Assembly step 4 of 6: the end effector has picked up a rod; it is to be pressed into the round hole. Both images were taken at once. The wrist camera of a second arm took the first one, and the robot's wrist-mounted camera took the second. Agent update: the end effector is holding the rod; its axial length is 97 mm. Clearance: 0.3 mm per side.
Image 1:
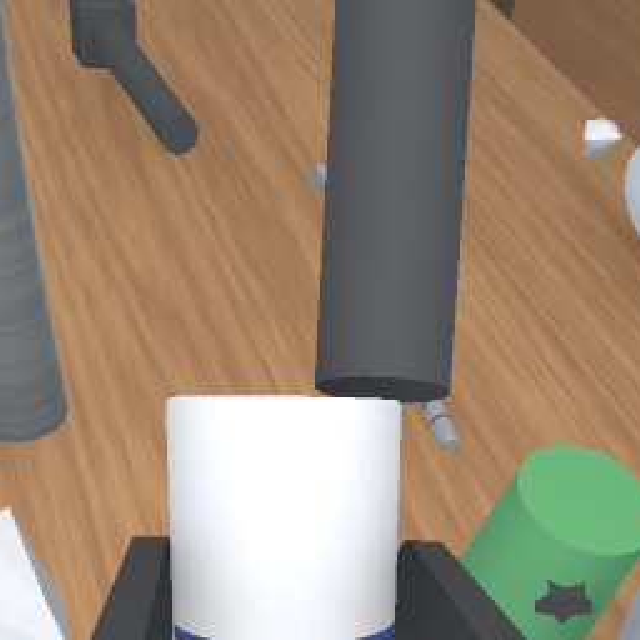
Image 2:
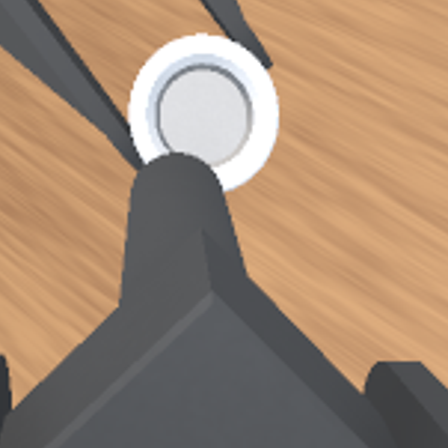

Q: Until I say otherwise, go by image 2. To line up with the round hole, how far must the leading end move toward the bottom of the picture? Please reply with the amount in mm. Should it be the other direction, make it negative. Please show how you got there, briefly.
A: Leading end at (177, 201), round hole at (204, 116)
Gap along the axis ≈ 1.3 mm
Pushed straight in, it lands at (177, 200)
Its miss has a component of 83.7 px toward the bottom of the picture
Scale that way ≈ 6.54 px/mm
Offset = 83.7 / 6.54 = 12.8 mm
Answer: -12.8

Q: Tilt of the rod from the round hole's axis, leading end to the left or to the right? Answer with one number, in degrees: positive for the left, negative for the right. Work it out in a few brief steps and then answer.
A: Leading end at (177, 201)
50 mm back along its center line: (186, 302)
If it were straight, that would be at (169, 237)
The difference has a component of 15.5 px to the right
At about 8.85 px/mm, that's 15.5 / 8.85 = 1.8 mm
Its tail end leans asin(1.8 / 50) = 2° that way, so its leading end points to the left
Answer: 2

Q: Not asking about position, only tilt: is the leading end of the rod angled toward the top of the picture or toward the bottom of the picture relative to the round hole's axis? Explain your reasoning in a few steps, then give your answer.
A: Leading end at (177, 201)
50 mm back along its center line: (186, 302)
If it were straight, that would be at (169, 237)
The difference has a component of 66.0 px toward the bottom of the picture
At about 8.95 px/mm, that's 66.0 / 8.95 = 7.4 mm
Its tail end leans asin(7.4 / 50) = 9° that way, so its leading end points toward the top of the picture
Answer: up
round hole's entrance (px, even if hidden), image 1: (284, 399)
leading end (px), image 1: (382, 391)
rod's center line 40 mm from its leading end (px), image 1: (404, 18)
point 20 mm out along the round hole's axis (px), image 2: (205, 116)
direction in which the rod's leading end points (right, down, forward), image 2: [-0.09, -0.47, 0.88]
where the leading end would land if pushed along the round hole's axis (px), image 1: (381, 403)

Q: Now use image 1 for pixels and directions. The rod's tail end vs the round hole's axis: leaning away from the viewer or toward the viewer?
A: away

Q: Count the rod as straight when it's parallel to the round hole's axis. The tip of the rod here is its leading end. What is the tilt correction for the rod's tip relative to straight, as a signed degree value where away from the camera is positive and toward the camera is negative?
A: +8°
